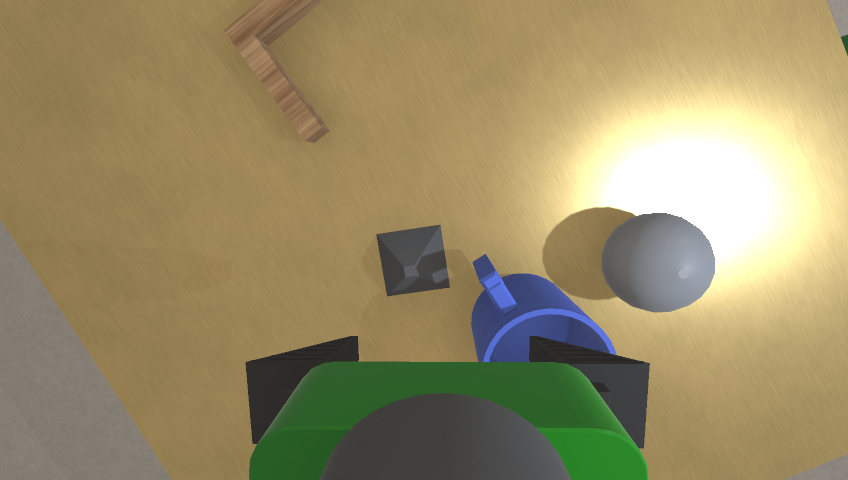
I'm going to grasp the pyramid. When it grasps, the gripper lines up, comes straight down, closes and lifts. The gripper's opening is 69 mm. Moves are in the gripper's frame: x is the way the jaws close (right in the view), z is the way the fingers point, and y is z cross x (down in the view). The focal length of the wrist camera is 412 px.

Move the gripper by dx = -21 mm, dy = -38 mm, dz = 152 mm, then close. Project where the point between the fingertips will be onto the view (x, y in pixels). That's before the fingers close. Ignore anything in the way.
[414, 217]

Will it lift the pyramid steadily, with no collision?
No
